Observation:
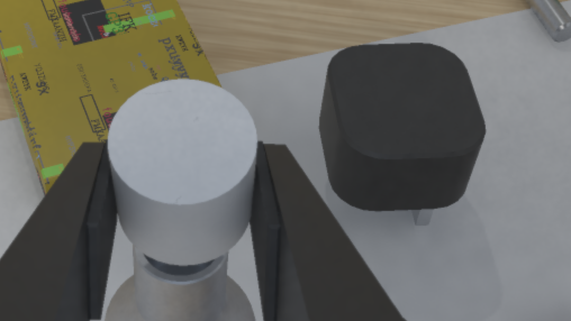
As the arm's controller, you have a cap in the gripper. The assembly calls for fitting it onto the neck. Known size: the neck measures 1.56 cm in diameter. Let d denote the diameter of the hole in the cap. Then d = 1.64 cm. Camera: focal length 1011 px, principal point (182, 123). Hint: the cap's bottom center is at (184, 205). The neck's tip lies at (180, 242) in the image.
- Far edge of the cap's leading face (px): (184, 148)
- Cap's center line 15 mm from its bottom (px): (182, 152)
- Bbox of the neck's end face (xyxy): [132, 203, 228, 283]
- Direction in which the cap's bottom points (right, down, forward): [0.02, 0.56, 0.83]
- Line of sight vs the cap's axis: 29°
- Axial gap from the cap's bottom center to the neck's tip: 11 mm
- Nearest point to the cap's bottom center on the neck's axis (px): (180, 199)
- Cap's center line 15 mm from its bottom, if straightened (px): (185, 141)
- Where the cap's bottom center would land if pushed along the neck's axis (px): (184, 247)

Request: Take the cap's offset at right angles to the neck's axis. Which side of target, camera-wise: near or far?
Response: Near.

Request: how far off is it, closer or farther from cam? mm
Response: closer, 1 mm

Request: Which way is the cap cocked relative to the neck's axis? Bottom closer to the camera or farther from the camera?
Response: Farther
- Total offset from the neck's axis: 1 mm
